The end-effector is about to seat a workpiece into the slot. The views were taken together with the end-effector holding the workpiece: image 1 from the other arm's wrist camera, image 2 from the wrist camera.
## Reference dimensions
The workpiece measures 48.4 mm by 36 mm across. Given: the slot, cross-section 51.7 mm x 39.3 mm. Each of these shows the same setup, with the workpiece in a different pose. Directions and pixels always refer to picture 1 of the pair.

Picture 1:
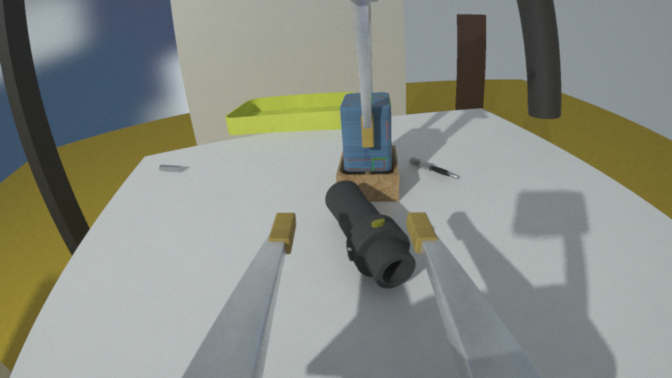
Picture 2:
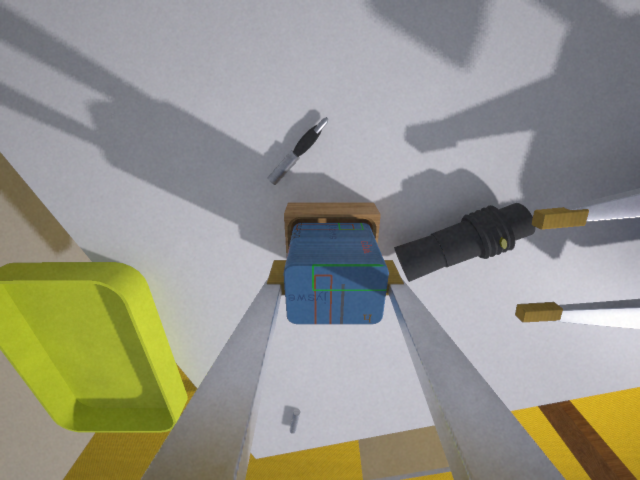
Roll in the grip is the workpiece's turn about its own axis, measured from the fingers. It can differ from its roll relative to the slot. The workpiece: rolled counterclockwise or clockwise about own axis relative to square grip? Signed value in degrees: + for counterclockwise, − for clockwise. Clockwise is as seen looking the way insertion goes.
0
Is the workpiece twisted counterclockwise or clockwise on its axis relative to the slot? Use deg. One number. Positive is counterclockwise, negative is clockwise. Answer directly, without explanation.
0
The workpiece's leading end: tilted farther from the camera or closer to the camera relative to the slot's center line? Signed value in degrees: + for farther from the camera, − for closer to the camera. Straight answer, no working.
0
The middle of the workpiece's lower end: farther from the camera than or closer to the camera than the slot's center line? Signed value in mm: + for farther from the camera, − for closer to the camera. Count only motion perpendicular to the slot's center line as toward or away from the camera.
0.0
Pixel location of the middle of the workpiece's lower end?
(368, 158)
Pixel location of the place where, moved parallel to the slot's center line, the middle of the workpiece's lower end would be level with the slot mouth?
(368, 159)
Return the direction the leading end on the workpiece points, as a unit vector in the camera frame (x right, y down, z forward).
[0.07, 0.87, 0.48]
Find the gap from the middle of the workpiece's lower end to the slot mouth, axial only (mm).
0.4

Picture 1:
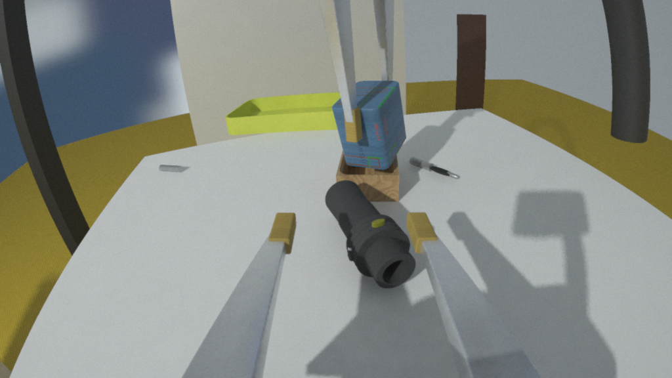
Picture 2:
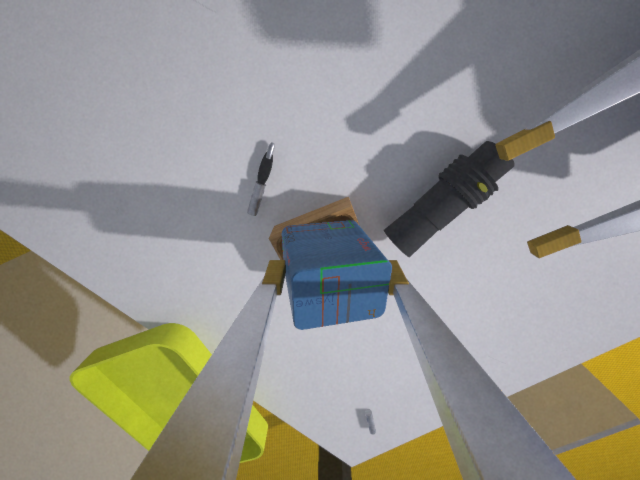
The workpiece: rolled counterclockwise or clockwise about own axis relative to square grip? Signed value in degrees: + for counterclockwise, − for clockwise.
0
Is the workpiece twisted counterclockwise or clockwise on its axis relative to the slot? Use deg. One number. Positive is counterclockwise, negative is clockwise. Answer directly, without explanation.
-23
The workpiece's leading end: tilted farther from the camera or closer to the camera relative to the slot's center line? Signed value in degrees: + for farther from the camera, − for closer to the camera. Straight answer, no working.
11
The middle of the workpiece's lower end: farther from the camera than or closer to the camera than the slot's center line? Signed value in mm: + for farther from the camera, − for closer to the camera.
-1.9
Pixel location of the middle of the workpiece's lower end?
(377, 149)
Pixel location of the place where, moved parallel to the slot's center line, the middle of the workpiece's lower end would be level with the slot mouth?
(377, 159)
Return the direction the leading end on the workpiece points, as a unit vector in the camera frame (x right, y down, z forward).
[0.22, 0.76, 0.61]
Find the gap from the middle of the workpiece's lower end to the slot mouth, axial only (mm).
8.5

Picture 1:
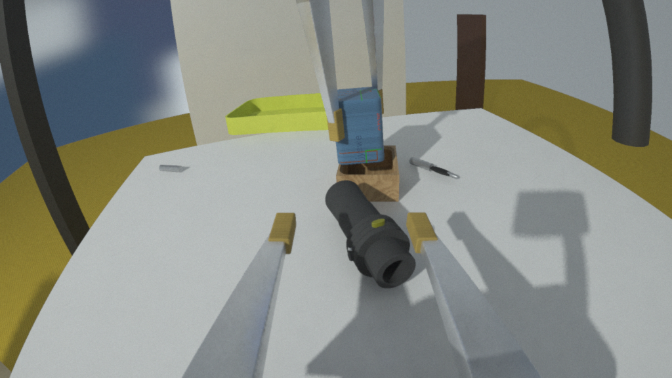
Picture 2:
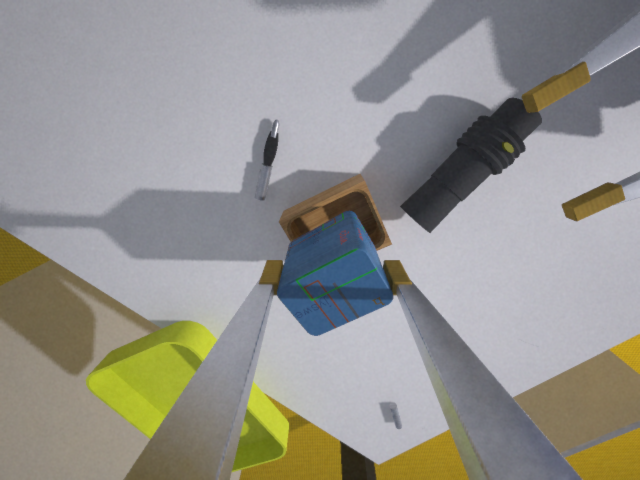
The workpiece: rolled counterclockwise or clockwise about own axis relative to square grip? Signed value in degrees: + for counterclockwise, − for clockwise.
31
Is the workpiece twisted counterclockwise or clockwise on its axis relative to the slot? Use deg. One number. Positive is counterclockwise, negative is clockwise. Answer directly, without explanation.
5
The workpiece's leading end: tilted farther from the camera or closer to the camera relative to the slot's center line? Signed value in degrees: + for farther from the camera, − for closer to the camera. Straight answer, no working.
-1
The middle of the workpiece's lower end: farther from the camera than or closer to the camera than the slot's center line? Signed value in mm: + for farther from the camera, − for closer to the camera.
6.8
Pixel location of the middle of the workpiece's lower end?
(360, 151)
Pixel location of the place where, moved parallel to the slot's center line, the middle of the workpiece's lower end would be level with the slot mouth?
(360, 156)
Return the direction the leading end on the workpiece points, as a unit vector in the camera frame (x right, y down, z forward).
[0.10, 0.88, 0.47]
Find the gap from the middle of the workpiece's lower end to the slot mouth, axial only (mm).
3.6
